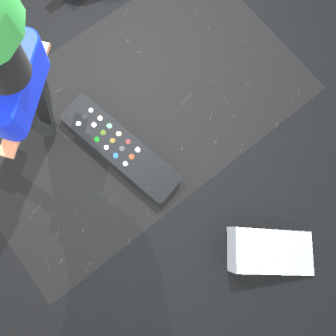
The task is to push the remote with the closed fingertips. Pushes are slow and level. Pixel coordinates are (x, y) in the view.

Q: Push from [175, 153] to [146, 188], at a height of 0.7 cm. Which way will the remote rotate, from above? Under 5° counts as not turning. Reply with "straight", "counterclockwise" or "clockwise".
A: clockwise
